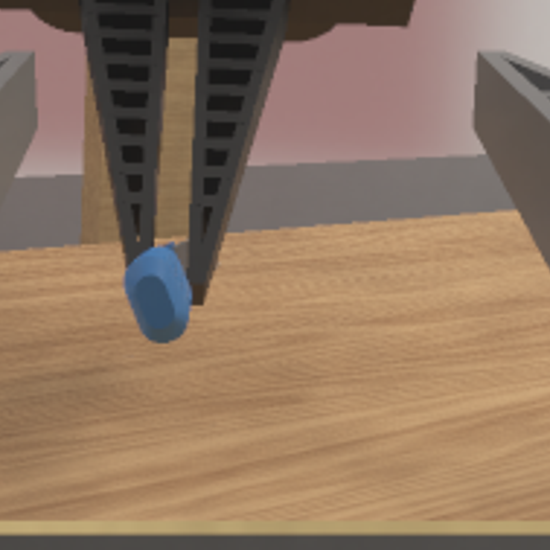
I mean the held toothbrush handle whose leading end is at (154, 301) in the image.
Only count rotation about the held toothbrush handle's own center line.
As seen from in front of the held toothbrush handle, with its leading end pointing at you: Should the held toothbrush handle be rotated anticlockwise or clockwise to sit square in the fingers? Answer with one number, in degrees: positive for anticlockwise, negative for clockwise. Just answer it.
-24

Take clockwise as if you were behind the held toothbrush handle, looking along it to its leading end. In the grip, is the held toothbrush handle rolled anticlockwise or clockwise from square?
Clockwise

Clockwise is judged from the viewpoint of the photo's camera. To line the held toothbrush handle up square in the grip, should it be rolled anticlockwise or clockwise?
Clockwise
